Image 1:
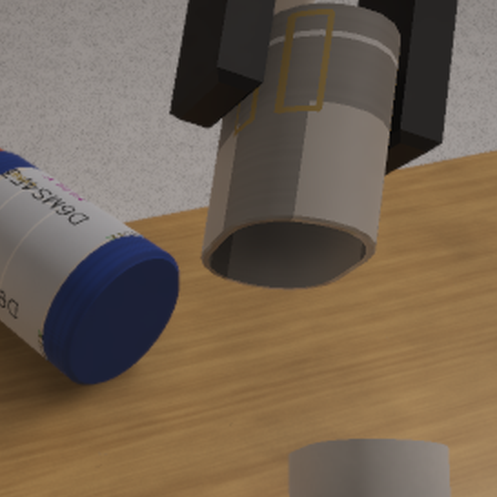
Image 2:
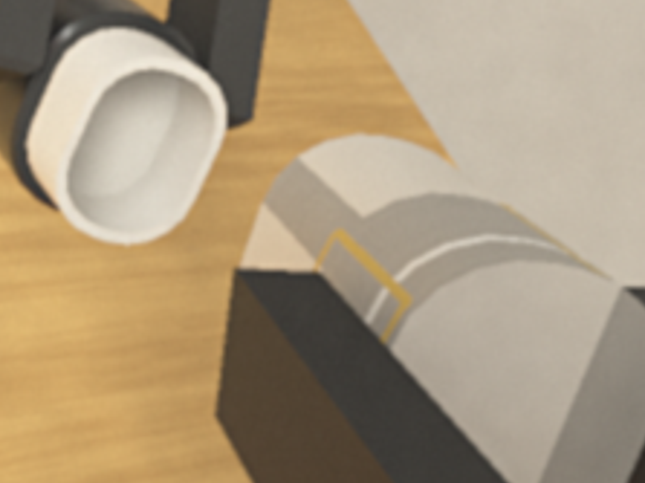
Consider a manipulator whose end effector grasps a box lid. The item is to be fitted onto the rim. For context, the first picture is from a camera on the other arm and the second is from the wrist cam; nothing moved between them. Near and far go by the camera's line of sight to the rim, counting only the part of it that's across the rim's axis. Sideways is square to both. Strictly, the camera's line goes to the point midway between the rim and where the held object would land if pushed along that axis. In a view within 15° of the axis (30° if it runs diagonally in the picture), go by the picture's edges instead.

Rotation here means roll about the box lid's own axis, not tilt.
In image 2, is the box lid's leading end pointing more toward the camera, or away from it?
away
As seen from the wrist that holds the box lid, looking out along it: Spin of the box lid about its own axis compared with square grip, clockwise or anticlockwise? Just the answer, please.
clockwise
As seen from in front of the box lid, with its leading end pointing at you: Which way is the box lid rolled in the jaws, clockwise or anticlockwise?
anticlockwise
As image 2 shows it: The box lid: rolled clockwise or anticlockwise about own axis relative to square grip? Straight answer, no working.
clockwise
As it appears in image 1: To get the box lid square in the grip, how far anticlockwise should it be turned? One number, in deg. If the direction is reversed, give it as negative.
-11
